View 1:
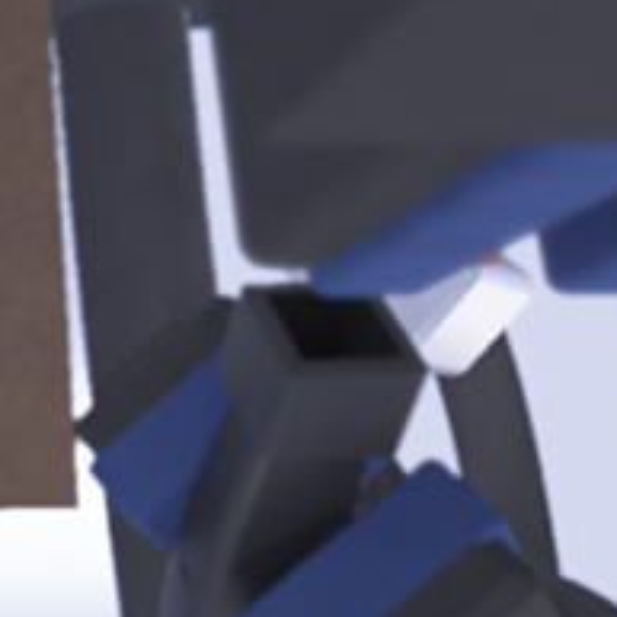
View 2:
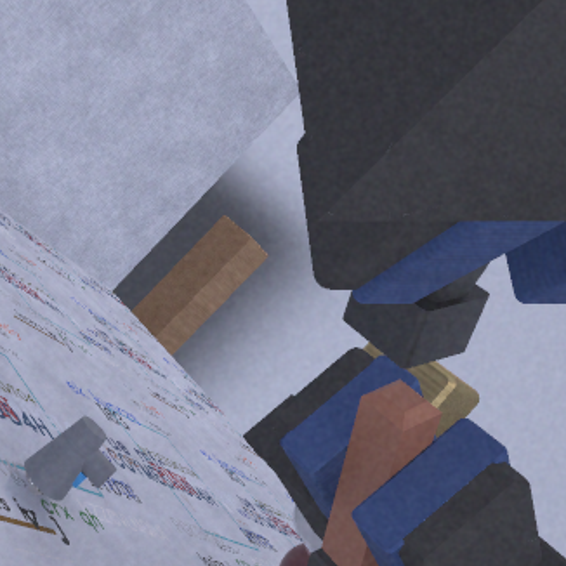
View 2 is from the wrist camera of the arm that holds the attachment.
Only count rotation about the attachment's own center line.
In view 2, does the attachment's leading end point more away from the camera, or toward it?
Away
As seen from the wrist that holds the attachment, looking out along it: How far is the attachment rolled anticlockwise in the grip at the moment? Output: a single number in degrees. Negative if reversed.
23.2
